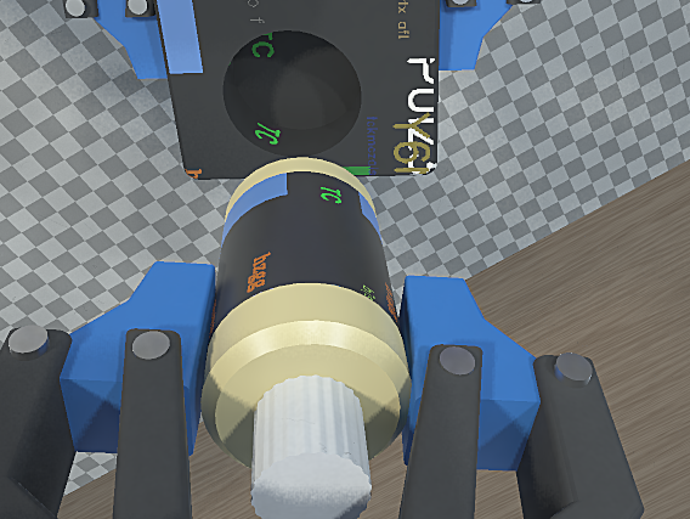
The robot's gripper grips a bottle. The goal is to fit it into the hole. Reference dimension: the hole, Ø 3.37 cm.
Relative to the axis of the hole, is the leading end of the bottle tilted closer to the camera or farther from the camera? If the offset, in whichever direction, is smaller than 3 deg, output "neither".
farther
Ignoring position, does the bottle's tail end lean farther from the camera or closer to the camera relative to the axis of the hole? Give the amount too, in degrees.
closer, 4 deg
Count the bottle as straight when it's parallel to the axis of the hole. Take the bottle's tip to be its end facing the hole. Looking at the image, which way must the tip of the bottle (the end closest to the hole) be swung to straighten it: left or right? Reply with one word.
right
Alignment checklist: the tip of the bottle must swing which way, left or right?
right
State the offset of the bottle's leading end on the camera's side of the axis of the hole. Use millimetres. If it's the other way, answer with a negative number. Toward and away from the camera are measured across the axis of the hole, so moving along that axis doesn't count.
-1
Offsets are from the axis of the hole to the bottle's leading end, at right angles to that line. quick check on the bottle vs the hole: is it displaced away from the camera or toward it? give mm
away from the camera, 1 mm
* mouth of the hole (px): x=292, y=96
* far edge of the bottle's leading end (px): x=290, y=270
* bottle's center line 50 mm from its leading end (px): x=308, y=424
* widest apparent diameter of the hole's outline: 139 px
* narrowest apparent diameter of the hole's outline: 125 px
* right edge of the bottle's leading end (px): x=362, y=227
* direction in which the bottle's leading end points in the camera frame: [-0.08, -0.45, 0.89]
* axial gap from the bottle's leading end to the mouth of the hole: 49 mm
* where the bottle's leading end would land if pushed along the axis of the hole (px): x=319, y=105
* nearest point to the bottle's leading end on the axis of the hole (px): x=265, y=208
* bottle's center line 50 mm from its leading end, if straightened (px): x=265, y=439
